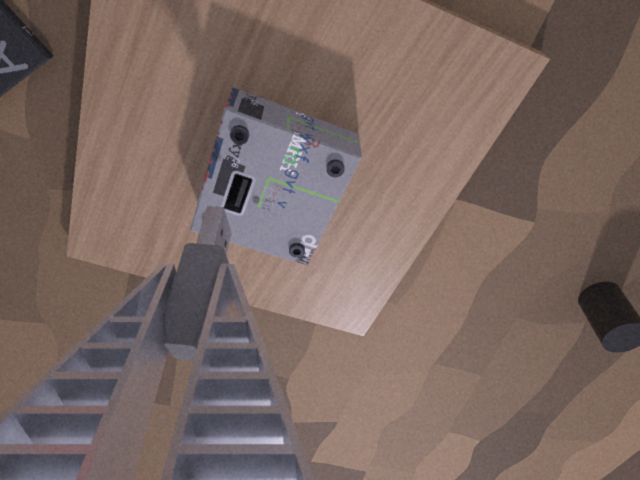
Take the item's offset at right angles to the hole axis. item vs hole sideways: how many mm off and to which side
3 mm, left
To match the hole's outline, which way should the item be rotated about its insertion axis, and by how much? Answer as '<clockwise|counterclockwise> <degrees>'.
clockwise 22
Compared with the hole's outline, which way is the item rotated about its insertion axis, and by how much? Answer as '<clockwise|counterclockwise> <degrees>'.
counterclockwise 22
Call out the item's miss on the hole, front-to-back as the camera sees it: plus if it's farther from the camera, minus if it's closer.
+1 mm
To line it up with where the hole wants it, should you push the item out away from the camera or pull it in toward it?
Pull in
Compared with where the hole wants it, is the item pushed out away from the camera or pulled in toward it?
Pushed out
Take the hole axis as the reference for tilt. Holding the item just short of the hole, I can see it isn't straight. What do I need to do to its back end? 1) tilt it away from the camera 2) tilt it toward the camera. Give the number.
2
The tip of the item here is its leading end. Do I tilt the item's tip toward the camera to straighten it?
No.
